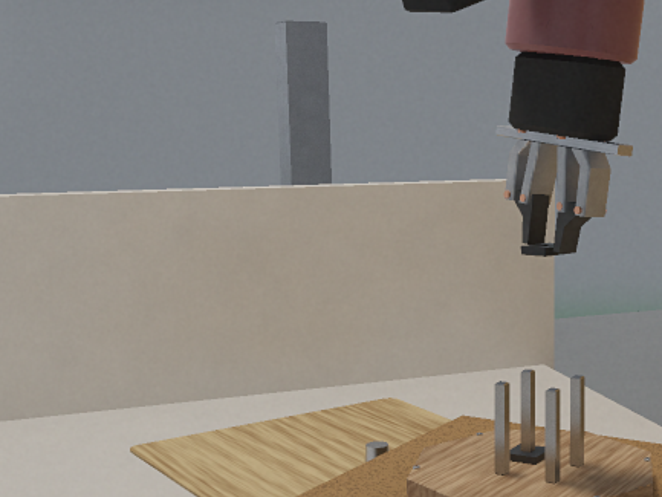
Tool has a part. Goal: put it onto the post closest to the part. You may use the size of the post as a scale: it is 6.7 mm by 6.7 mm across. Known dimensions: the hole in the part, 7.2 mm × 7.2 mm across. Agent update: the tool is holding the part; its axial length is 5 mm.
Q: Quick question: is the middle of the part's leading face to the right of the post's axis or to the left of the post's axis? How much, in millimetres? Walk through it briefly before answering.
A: Leading end at (547, 253), post at (553, 389)
Gap along the axis ≈ 80.0 mm
Pushed straight on, it lands at (546, 388)
Its miss has a component of 6.1 px left
Scale that way ≈ 1.7 px/mm
Offset = 6.1 / 1.7 = 3.6 mm
=> Left, 3.6 mm
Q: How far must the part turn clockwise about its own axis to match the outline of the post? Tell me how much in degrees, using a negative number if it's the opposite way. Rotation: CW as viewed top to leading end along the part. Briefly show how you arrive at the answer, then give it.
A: Across its leading end, its midline runs from (532, 255) to (561, 252)
Matched to the post, that would run from (538, 255) to (555, 251)
So it's rolled about 23° clockwise
=> -23
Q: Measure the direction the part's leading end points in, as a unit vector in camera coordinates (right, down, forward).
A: [0.04, 0.99, 0.15]
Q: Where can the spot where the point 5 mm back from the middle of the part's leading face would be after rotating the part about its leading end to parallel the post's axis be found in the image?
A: (547, 245)
